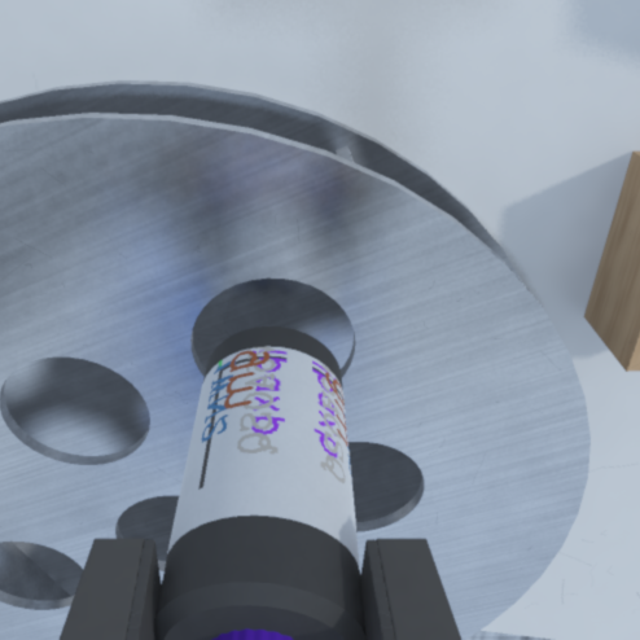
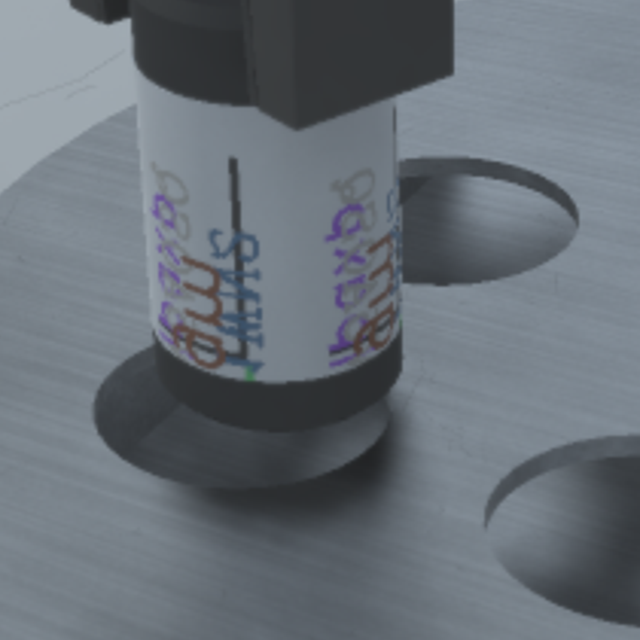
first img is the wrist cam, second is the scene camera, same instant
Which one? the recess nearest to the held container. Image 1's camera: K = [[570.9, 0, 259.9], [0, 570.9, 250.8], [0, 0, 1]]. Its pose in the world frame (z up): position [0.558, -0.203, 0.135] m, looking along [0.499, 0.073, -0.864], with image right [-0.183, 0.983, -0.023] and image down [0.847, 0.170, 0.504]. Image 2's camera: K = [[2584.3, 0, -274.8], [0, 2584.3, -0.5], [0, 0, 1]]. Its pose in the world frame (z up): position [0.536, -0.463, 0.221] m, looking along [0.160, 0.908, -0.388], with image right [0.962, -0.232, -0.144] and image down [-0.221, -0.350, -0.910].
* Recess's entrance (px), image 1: [272, 347]
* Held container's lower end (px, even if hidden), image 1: [273, 374]
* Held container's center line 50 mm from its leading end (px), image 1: [261, 585]
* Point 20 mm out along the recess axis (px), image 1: [272, 409]
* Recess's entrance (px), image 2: [240, 403]
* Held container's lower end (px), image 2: [278, 370]
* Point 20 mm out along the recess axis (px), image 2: [230, 272]
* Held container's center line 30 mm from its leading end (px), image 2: [268, 174]
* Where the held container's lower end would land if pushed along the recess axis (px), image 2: [279, 387]
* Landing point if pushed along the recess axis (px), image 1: [273, 367]
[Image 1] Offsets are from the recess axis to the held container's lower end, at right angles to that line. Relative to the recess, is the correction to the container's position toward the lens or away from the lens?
Toward the lens
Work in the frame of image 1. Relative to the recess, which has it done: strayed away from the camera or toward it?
away
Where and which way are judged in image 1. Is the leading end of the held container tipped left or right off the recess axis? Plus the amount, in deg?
Right, 2 deg
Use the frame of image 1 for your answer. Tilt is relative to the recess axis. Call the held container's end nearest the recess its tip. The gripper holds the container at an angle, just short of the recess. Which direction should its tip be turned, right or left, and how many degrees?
Left, 2 degrees
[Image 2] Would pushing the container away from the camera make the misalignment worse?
Yes
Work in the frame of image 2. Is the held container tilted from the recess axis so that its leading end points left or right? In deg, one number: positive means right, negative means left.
-1
